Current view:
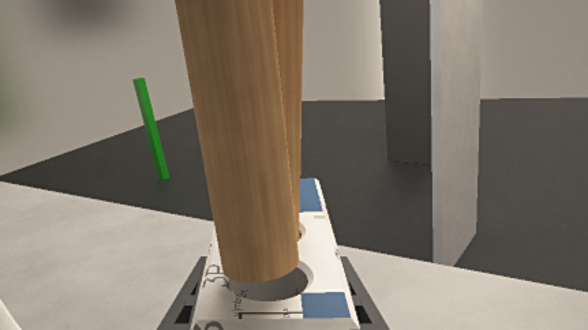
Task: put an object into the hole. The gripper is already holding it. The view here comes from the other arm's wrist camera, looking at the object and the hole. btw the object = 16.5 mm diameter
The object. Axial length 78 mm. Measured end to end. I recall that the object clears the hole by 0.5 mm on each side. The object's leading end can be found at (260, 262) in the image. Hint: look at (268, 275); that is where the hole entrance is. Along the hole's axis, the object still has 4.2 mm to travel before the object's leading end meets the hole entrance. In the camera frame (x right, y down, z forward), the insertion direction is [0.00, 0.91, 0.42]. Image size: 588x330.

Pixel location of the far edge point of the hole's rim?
(267, 256)
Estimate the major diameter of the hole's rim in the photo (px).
80 px
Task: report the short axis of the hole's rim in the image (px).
41 px
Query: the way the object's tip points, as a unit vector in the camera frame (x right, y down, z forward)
[0.11, 0.92, 0.38]
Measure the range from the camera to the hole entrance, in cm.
10.7 cm
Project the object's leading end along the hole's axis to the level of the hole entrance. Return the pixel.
(261, 279)
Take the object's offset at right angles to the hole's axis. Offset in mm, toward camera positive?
2 mm
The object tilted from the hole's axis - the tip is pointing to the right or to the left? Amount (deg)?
Right, 6°
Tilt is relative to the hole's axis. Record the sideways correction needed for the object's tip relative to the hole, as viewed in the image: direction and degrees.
Left, 6°
